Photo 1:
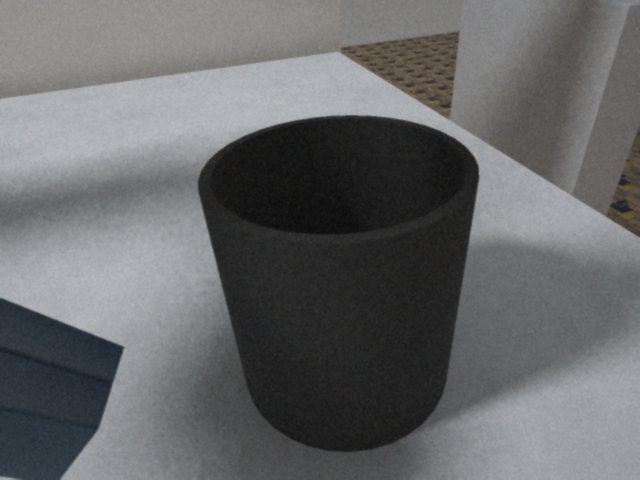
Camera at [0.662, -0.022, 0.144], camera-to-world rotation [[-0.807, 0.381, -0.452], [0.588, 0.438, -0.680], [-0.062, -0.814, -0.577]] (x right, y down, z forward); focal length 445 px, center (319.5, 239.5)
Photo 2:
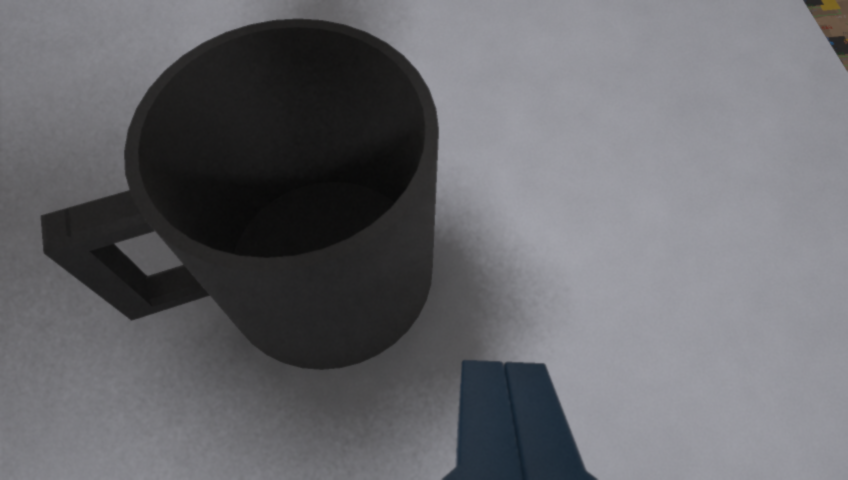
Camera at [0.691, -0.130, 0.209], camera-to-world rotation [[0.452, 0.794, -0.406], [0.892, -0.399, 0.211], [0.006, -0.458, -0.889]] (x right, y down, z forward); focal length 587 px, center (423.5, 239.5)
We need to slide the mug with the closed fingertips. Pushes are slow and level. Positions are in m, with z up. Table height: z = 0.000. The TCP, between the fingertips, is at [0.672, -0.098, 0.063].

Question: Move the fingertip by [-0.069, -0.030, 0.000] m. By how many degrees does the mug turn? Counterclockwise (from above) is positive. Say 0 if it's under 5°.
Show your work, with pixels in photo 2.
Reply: The push goes from [500, 399] to [285, 225].
In photo 2, it goes mostly left.
The center of mass is at [297, 227]. Projected to the push's height, it's at [280, 184].
The push's line passes below the center of mass.
Pushing left, below the center of mass, turns it clockwise.
Answer: -15
